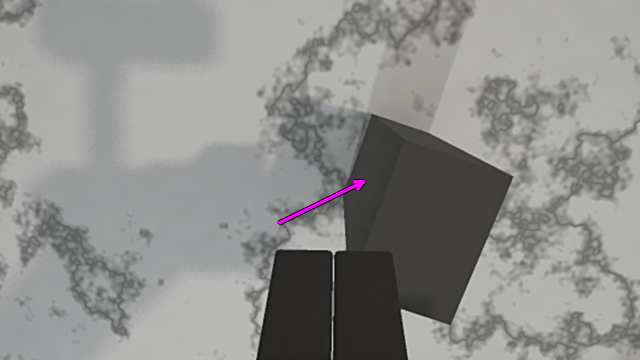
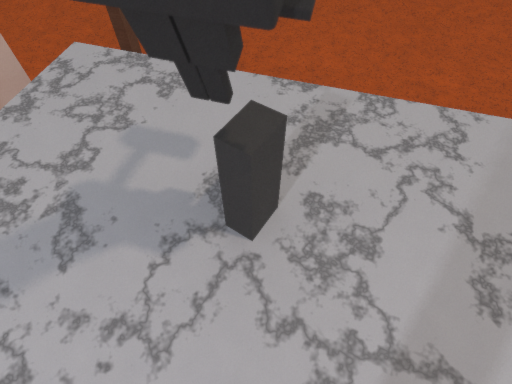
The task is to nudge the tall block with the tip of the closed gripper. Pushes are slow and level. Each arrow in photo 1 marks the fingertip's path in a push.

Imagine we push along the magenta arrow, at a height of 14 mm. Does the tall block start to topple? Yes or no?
No
